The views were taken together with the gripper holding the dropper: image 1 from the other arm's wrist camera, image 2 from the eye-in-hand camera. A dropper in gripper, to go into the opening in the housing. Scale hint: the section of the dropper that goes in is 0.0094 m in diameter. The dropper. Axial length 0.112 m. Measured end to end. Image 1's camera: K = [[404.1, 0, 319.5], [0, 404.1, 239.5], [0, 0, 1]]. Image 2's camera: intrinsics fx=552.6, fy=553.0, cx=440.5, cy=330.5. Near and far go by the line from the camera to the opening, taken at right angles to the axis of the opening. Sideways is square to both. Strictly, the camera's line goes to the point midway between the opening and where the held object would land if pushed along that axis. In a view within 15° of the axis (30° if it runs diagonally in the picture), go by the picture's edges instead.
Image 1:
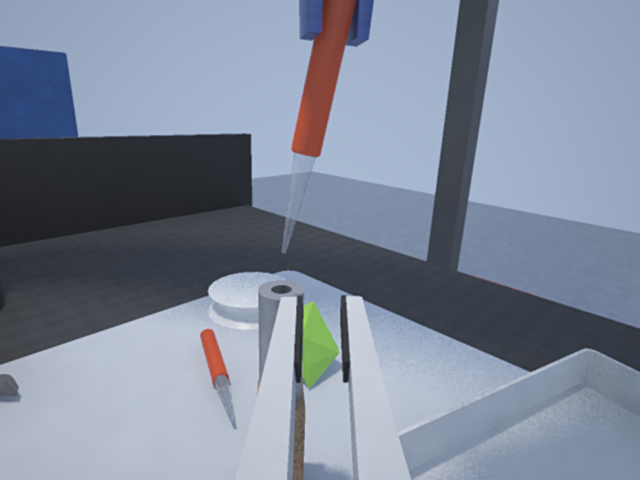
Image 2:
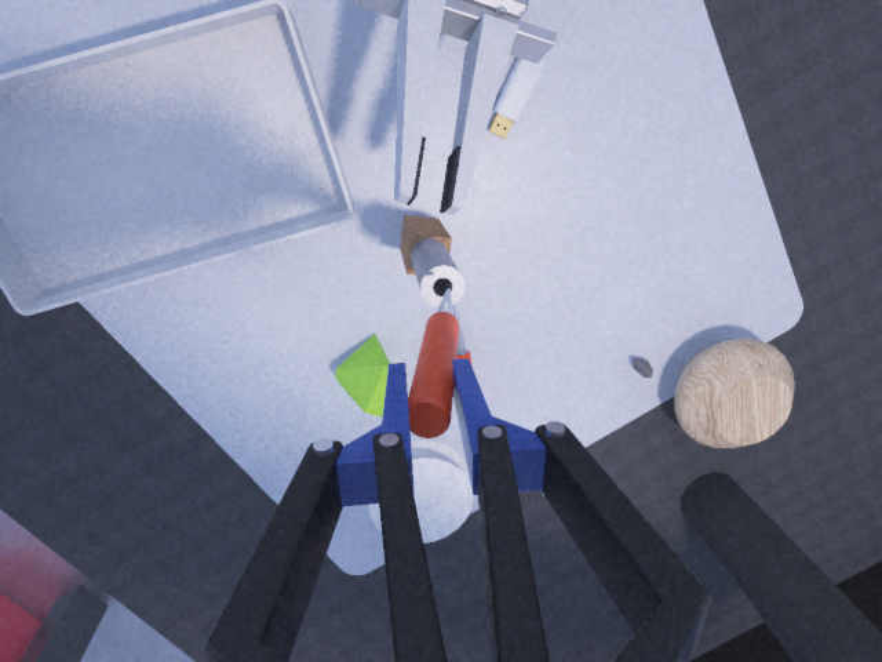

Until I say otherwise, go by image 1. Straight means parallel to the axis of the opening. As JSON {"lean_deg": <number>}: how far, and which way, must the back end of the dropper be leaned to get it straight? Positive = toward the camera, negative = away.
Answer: {"lean_deg": 2}
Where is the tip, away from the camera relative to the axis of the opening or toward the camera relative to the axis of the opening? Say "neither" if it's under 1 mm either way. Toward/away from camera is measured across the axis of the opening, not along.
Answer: Toward
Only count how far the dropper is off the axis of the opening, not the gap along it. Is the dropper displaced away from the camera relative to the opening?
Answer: No
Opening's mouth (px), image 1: (281, 289)
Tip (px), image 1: (283, 252)
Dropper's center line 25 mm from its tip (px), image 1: (295, 198)
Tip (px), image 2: (448, 290)
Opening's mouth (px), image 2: (442, 287)
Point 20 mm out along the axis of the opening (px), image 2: (448, 300)
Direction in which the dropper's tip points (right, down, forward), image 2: [0.06, -0.38, 0.92]
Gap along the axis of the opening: 20.2 mm
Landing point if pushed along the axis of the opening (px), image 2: (442, 277)
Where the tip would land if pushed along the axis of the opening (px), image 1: (283, 293)
